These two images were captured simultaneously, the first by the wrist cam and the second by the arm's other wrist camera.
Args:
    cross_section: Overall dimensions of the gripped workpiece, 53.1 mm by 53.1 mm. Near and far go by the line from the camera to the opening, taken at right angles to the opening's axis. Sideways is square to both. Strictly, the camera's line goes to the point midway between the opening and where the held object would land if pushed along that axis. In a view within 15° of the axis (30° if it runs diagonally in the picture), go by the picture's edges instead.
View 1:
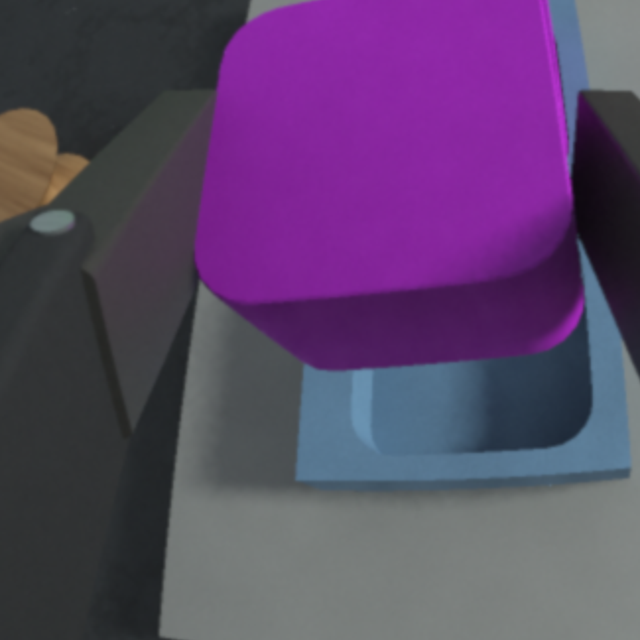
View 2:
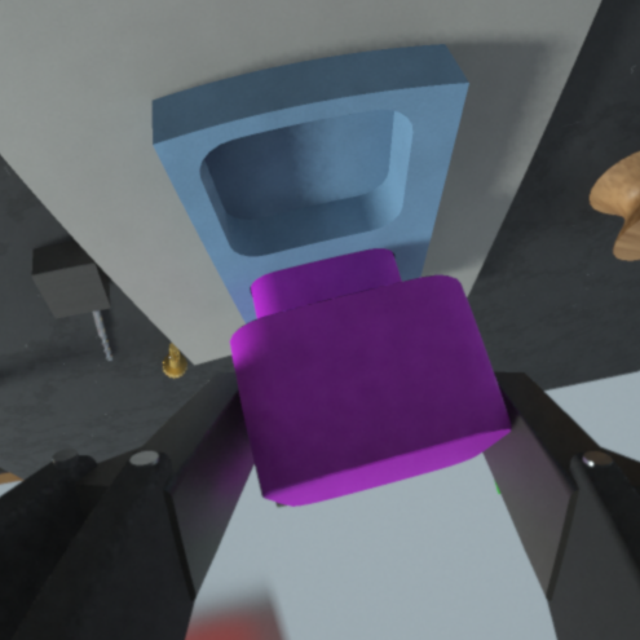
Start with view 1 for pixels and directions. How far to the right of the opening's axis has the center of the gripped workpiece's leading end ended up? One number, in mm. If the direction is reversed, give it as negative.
3.2
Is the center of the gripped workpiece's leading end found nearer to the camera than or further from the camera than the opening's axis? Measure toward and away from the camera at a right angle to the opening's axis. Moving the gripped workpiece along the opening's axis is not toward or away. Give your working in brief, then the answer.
View 1: leading end at (426, 223), opening at (468, 336)
View 2: leading end at (350, 342), opening at (312, 191)
Let g be the gap along the axis, d the offset away from view 1's camera, and s the offset to the right in view 1
s ≈ 3.2 mm
In view 1 it looks 21.5 mm out along the axis: 0.37 g + 0.93 d - 0.02 s = 21.5
In view 2 it looks 38.5 mm out along the axis: 0.79 g + 0.58 d + 0.21 s = 38.5
Solving: g = 43.6 mm, d = 5.8 mm
Answer: Further
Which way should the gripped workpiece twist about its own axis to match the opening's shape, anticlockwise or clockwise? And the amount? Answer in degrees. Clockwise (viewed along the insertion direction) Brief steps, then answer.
Across its leading end, its midline runs from (290, 239) to (573, 203)
Matched to the opening, that would run from (290, 236) to (573, 207)
So it's rolled about 1° anticlockwise
Answer: Clockwise, 1°
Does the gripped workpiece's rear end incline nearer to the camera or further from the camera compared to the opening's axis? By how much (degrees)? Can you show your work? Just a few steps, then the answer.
If it were straight, the gripped workpiece would be seen about 31° from end-on
It's seen about 29° from end-on
Its rear end leans 31 - 29 = 2° nearer to the camera, so its leading end points further from the camera
Answer: Nearer, 2°
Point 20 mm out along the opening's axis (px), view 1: (450, 305)
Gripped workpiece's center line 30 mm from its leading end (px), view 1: (380, 135)
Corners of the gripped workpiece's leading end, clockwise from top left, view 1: (299, 124), (555, 83), (590, 348), (282, 374)
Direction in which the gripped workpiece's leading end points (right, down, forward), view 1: [0.26, 0.52, 0.81]
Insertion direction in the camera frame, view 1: [0.26, 0.54, 0.80]
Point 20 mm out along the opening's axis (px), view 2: (328, 250)
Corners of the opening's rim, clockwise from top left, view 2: (189, 151), (416, 104), (399, 225), (237, 263)
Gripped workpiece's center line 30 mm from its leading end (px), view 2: (382, 457)
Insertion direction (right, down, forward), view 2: [-0.26, -0.94, 0.21]
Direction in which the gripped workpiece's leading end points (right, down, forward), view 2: [-0.26, -0.94, 0.23]
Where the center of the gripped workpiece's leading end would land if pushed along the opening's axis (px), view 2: (313, 205)
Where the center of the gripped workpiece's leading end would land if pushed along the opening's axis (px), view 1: (469, 308)
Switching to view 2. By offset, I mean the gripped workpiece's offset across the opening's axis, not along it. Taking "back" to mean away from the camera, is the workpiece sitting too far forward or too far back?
too far back
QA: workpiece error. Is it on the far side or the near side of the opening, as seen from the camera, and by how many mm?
Far side, 6.7 mm
